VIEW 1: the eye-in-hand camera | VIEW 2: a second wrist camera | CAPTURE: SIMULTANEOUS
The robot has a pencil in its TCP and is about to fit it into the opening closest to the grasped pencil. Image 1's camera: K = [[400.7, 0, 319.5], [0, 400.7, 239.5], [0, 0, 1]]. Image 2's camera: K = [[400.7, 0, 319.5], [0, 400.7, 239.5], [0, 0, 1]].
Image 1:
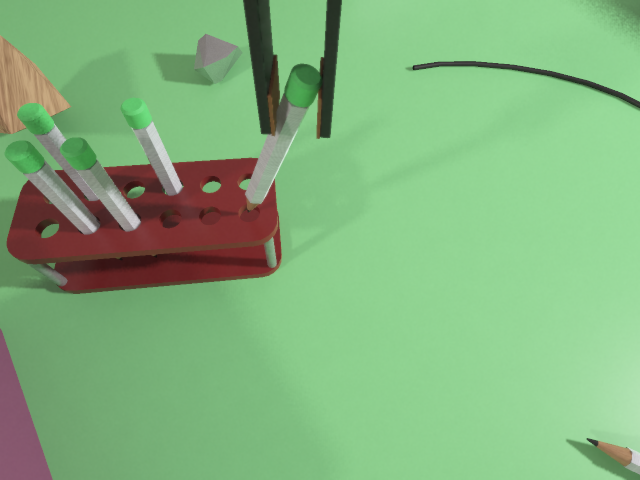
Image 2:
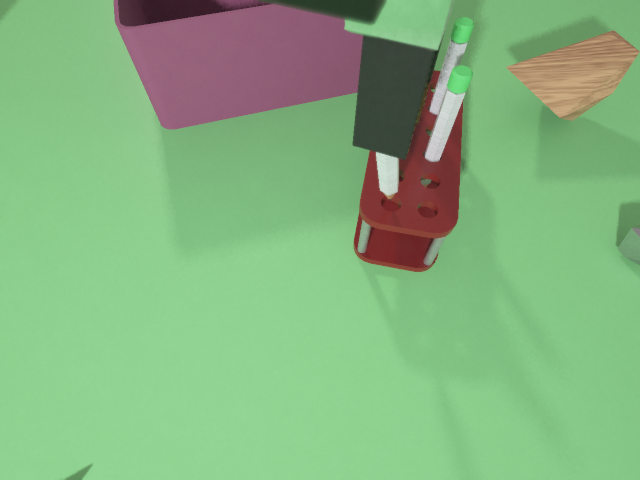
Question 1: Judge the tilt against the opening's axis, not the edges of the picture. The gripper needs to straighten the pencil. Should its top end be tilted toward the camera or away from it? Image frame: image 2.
away
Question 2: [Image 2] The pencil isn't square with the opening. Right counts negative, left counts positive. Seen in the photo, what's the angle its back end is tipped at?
6°
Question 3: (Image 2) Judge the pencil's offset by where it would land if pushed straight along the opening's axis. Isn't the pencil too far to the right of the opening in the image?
No
